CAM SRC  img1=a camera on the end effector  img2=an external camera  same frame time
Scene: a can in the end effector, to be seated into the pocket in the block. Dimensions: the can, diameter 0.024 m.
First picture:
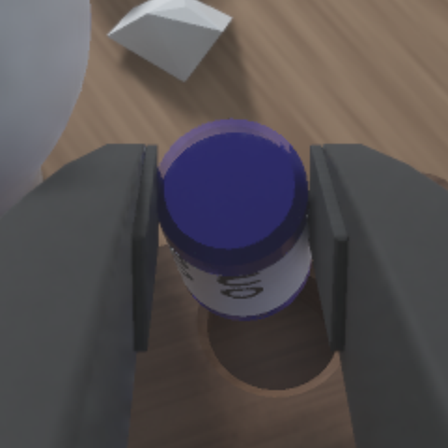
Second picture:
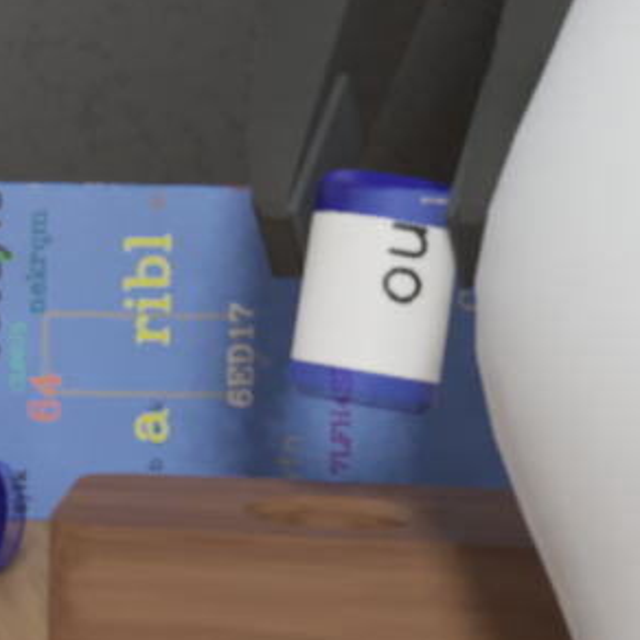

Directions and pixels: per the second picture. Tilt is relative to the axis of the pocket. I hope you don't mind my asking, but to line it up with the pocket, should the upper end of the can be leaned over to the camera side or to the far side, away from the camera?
Camera side

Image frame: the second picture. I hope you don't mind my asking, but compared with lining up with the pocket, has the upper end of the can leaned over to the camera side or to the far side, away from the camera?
Far side

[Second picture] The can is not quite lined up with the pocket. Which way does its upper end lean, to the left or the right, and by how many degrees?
To the right, 8°

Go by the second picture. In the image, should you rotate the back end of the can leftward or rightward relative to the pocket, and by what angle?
Leftward, 8°

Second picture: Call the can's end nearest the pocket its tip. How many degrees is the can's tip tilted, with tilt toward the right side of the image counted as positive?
-8°

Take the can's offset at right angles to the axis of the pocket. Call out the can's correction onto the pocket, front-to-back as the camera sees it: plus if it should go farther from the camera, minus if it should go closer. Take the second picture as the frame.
+5.9 mm

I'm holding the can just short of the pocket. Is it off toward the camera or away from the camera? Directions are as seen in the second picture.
It's off toward the camera.

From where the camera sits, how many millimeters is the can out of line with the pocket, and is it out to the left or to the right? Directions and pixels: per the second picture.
4.4 mm, to the right

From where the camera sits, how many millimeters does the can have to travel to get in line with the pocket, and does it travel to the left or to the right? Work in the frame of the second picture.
4.4 mm, to the left

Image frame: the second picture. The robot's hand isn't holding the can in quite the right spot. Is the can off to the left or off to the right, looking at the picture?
It's off to the right.
